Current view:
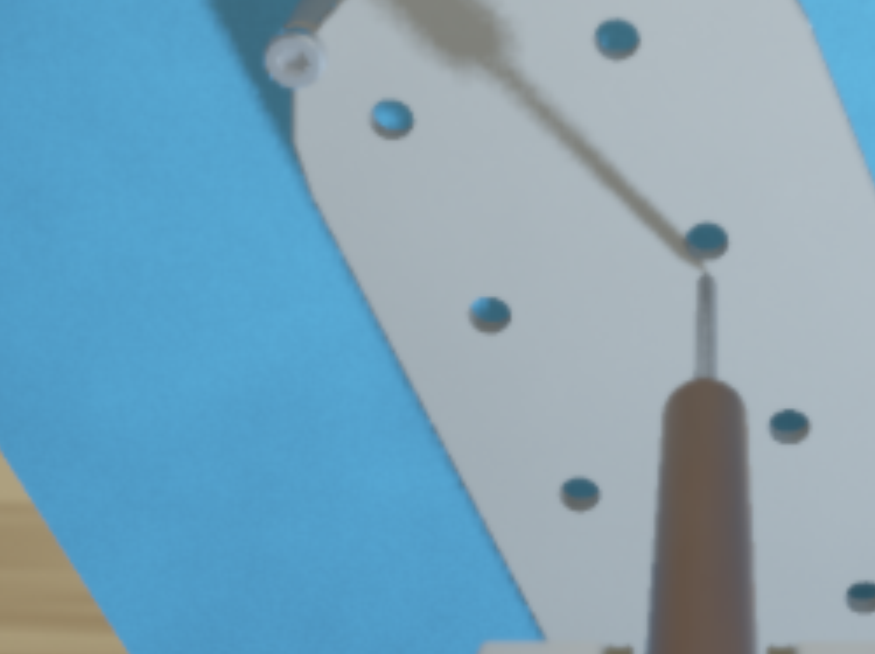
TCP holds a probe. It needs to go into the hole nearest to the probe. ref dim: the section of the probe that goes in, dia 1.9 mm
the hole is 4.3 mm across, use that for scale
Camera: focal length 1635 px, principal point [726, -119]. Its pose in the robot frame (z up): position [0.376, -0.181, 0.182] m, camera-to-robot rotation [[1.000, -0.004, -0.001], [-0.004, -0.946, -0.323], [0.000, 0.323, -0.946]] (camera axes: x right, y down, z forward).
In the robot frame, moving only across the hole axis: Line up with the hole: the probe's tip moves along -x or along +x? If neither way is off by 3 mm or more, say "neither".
neither
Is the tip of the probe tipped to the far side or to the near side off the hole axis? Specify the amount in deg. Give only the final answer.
far side, 12°
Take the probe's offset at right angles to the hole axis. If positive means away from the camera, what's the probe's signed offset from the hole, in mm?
+3 mm
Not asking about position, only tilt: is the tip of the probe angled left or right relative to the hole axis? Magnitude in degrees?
0°
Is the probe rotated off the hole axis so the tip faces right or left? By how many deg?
0°
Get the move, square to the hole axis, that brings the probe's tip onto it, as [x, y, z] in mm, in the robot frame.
[0.0, 3.4, 0.0]
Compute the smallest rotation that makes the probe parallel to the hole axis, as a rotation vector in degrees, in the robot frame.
[11, 0, 0]
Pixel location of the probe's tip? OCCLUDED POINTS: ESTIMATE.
[706, 273]
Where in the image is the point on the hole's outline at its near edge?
[707, 222]
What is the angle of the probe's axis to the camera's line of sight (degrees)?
21°
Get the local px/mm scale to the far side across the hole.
9.1
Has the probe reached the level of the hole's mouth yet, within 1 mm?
yes
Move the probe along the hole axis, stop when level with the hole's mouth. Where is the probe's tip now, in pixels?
[706, 272]
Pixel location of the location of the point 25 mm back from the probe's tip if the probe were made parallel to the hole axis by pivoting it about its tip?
[703, 439]
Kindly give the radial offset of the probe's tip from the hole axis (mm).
3 mm
